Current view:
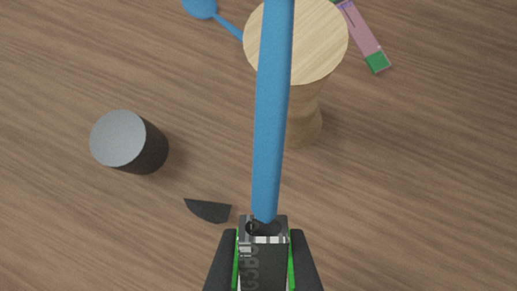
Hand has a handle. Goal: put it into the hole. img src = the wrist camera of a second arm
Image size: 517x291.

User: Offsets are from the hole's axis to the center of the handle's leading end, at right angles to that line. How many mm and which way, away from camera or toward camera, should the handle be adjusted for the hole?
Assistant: 1.8 mm away from the camera.
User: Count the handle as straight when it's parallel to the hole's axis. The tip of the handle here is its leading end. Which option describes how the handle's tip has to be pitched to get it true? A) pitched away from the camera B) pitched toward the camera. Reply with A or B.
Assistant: A
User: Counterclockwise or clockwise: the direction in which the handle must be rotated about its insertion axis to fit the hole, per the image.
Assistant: counterclockwise
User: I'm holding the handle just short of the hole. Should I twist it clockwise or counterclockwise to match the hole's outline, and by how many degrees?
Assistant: Counterclockwise, 32 degrees.
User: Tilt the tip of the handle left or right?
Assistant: Right
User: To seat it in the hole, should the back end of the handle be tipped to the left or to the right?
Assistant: left
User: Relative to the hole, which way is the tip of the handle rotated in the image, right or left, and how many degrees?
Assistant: Left, 3 degrees
